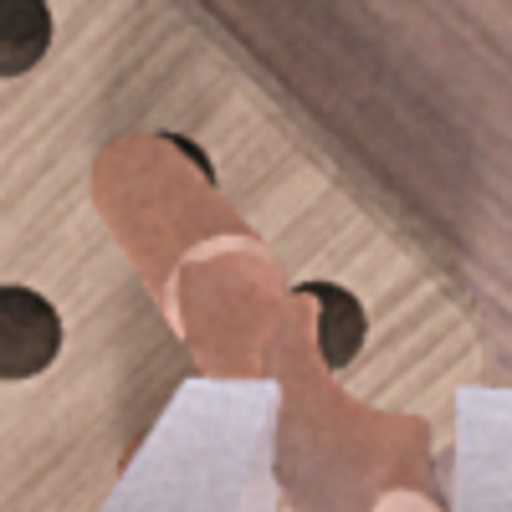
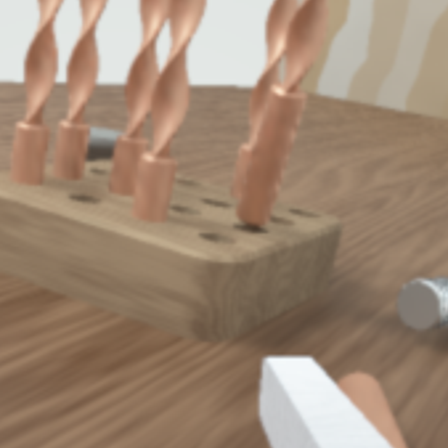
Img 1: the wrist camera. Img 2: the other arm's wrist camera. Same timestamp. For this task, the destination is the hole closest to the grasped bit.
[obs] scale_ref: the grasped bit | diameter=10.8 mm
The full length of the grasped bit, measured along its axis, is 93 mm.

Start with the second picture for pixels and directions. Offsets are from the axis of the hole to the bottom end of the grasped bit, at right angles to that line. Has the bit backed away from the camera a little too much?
Yes
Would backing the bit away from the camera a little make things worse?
Yes
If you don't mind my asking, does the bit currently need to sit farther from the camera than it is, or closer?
closer
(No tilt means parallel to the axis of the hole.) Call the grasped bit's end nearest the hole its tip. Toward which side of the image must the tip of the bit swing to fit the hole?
Right
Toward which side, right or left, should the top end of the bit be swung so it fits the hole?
left
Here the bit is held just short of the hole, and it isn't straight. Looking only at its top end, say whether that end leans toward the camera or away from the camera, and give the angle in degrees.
Toward the camera, 11°
